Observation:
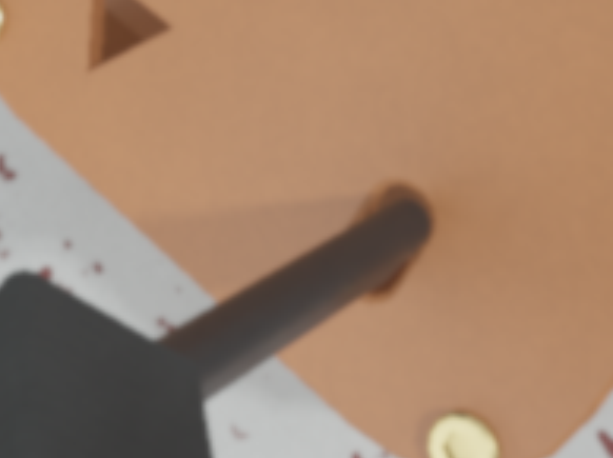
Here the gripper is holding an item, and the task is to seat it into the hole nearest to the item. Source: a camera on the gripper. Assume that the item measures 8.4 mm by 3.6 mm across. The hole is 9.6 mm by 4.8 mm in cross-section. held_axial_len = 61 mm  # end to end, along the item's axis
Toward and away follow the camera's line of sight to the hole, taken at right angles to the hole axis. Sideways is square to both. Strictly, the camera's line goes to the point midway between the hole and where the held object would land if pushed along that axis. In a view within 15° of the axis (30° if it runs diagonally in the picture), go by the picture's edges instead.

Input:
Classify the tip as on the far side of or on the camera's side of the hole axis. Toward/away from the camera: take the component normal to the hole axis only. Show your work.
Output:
Tip at (388, 241), hole at (383, 241)
Gap along the axis ≈ 2.7 mm
Pushed straight in, it lands at (401, 236)
Its miss has a component of 18.5 px towards the camera
Scale that way ≈ 11.88 px/mm
Offset = 18.5 / 11.88 = 1.6 mm
Answer: camera's side
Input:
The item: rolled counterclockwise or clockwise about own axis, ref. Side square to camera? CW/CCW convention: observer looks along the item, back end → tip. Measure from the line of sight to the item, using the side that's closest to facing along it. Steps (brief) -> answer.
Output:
Across its tip, its midline runs from (371, 222) to (405, 261)
Square to the camera, that would run from (374, 220) to (402, 263)
So it's rolled about 11° counterclockwise
Answer: counterclockwise
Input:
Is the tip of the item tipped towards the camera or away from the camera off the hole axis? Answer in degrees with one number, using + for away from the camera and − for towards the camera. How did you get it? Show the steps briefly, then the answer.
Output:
Tip at (388, 241)
20 mm back along its center line: (265, 318)
If it were straight, that would be at (277, 287)
The difference has a component of 24.0 px away from the camera
At about 13.42 px/mm, that's 24.0 / 13.42 = 1.8 mm
Its back end leans asin(1.8 / 20) = 5° that way, so its tip points towards the camera
Answer: -5
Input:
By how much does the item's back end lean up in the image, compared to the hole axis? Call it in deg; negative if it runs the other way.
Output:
-4
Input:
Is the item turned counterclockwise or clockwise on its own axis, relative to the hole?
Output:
clockwise
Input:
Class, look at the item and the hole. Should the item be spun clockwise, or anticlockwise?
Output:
anticlockwise
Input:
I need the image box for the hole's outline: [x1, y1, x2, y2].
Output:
[338, 184, 429, 297]
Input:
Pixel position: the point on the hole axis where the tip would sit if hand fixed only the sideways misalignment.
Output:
(370, 246)
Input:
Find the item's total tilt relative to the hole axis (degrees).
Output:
7
